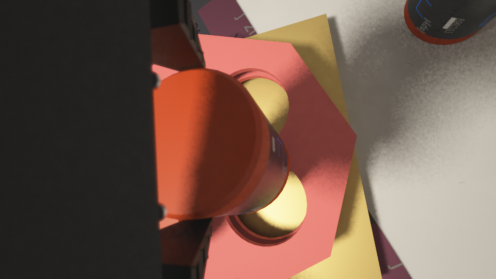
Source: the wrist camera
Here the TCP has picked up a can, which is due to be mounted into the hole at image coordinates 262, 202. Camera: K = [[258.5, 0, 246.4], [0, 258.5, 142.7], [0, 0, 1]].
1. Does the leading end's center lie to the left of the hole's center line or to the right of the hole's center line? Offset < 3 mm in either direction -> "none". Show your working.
Leading end at (244, 166), hole at (262, 202)
Gap along the axis ≈ 26.6 mm
Pushed straight in, it lands at (253, 165)
Its miss has a component of 8.9 px left
Scale that way ≈ 1.23 px/mm
Offset = 8.9 / 1.23 = 7.2 mm
So: left
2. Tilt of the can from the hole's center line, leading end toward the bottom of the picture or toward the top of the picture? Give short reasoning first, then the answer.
Leading end at (244, 166)
50 mm back along its center line: (215, 152)
If it were straight, that would be at (216, 166)
The difference has a component of 14.0 px toward the top of the picture
At about 1.94 px/mm, that's 14.0 / 1.94 = 7.2 mm
Its back end leans asin(7.2 / 50) = 8° that way, so its leading end points toward the bottom of the picture
So: down
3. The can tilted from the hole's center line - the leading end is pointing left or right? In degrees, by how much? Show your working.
Leading end at (244, 166)
50 mm back along its center line: (215, 152)
If it were straight, that would be at (216, 166)
The difference has a component of 1.5 px left
At about 1.8 px/mm, that's 1.5 / 1.8 = 0.8 mm
Its back end leans asin(0.8 / 50) = 1° that way, so its leading end points right
So: right, 1°
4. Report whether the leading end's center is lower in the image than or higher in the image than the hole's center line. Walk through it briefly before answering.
Leading end at (244, 166), hole at (262, 202)
Gap along the axis ≈ 26.6 mm
Pushed straight in, it lands at (253, 165)
Its miss has a component of 36.2 px toward the top of the picture
Scale that way ≈ 1.28 px/mm
Offset = 36.2 / 1.28 = 28.3 mm
So: higher
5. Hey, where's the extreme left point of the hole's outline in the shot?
(222, 200)
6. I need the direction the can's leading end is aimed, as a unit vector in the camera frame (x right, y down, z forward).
[0.29, 0.22, 0.93]
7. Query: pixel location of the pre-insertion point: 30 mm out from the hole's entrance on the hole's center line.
(253, 208)
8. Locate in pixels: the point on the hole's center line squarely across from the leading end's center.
(254, 207)
